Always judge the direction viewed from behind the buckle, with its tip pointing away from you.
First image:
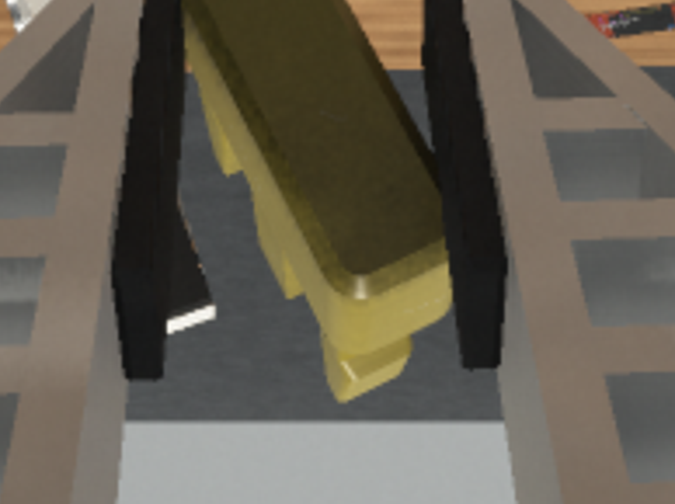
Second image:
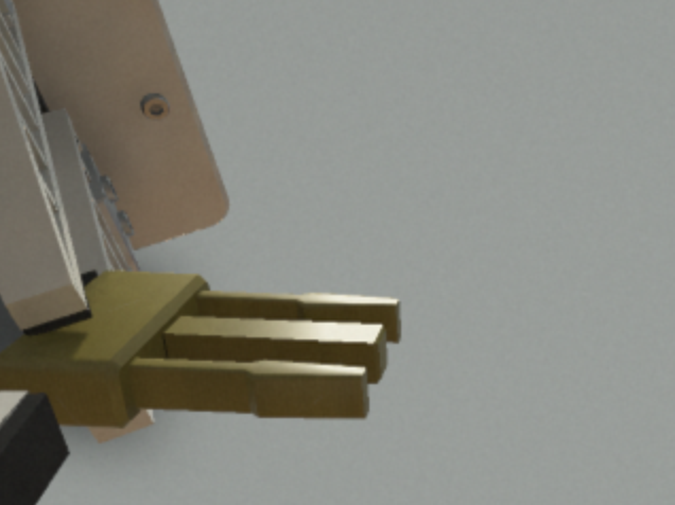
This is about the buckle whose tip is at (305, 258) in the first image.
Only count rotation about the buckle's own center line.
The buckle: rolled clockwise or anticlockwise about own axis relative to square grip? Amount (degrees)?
Anticlockwise, 24.5°
